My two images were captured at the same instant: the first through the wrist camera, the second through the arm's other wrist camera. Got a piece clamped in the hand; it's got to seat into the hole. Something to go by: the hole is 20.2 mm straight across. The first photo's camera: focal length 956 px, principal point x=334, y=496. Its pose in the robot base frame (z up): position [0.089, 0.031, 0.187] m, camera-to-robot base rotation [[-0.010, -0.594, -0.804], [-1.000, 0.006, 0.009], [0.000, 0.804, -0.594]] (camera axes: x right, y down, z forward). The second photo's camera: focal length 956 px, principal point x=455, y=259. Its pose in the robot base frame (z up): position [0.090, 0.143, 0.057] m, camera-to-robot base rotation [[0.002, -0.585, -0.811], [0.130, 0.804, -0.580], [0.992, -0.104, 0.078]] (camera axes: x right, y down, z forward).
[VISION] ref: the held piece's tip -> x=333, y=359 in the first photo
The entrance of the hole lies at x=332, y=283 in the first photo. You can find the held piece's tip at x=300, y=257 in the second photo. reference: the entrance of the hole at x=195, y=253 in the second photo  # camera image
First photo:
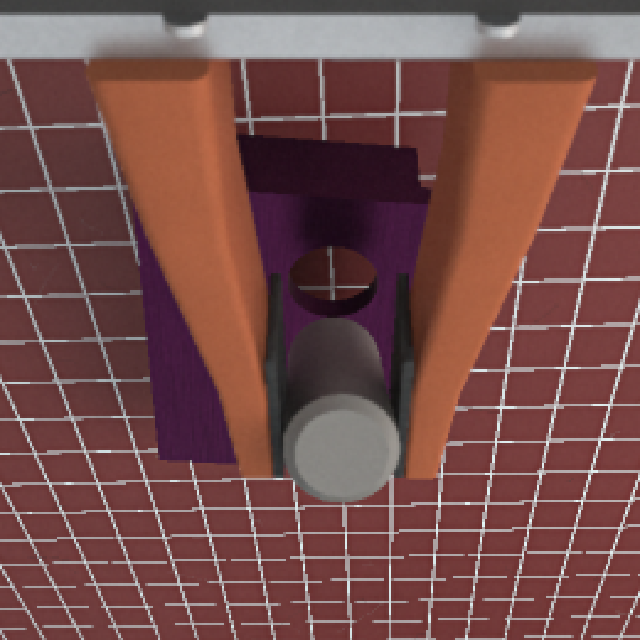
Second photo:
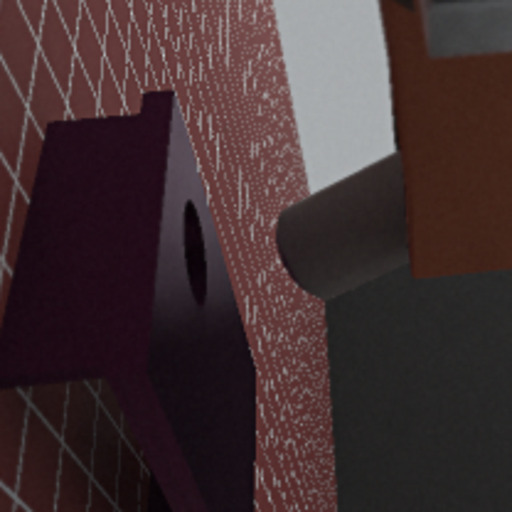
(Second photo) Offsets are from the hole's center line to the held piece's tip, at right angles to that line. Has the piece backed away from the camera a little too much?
Yes

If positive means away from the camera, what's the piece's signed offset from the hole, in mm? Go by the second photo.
+3.8 mm

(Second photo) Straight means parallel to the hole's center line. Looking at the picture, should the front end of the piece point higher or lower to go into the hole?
higher

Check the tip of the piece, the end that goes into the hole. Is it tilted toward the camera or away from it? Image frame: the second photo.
Away from it

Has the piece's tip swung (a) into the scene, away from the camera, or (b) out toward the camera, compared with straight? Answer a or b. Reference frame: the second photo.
a
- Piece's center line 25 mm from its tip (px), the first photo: x=336, y=397
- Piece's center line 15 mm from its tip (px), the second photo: x=365, y=225
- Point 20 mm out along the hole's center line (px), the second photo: x=303, y=242
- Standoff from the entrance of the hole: 18.8 mm
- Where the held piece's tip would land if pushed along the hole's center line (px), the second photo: x=201, y=267
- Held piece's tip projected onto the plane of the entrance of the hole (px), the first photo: x=333, y=299

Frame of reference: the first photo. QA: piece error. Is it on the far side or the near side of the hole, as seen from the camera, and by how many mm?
Far side, 4.7 mm

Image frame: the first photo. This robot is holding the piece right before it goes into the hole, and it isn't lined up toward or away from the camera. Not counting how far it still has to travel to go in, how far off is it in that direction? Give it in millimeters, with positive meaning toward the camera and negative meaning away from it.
-4.7 mm

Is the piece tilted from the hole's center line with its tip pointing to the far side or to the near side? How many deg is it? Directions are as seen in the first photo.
Far side, 29°

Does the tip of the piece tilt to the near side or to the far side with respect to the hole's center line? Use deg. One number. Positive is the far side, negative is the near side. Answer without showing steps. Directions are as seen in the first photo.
+29
